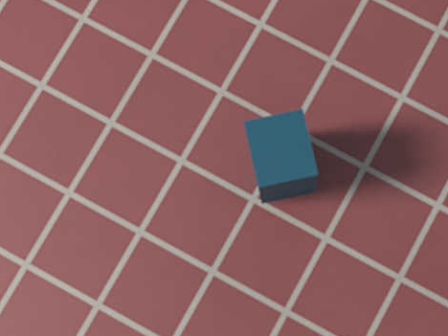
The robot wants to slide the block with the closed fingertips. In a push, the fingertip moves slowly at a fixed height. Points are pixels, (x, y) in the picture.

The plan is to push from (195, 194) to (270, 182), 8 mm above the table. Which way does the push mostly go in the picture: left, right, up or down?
right

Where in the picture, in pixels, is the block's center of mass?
(281, 158)

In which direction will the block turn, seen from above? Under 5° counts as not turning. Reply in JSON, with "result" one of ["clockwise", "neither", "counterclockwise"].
{"result": "counterclockwise"}
